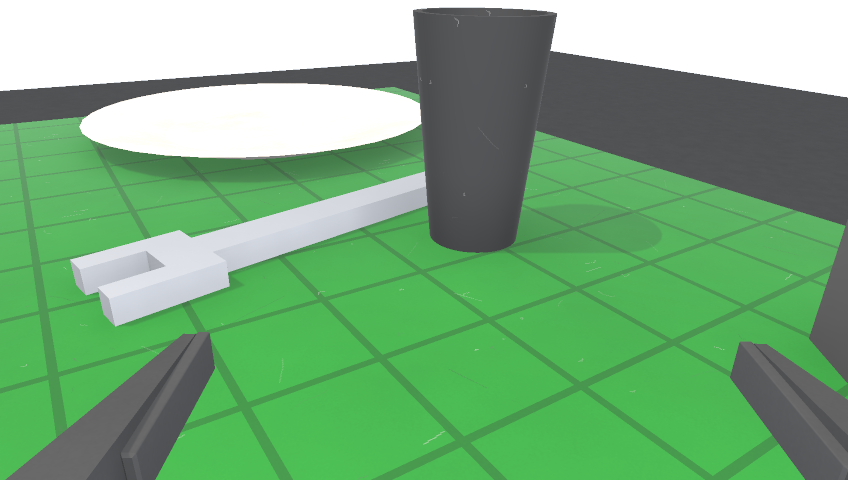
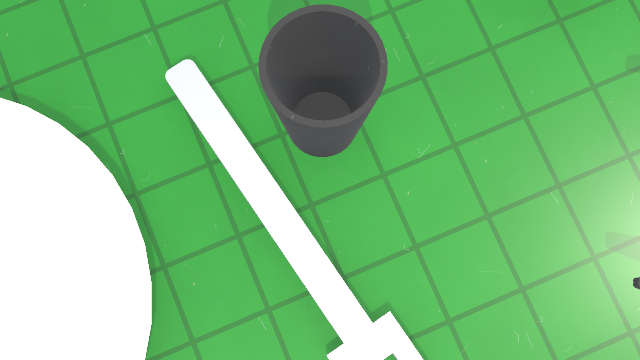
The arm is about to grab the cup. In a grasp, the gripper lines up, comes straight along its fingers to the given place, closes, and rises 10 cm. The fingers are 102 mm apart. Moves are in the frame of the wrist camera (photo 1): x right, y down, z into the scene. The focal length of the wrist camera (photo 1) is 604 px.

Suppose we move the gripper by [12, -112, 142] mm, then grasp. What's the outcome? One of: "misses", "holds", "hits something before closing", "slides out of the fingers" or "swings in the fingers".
holds

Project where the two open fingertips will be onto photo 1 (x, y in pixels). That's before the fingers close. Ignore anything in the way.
[356, 30] and [592, 34]

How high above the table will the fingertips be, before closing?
96 mm

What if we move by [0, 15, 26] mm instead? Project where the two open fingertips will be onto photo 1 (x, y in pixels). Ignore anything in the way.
[251, 393] and [676, 400]
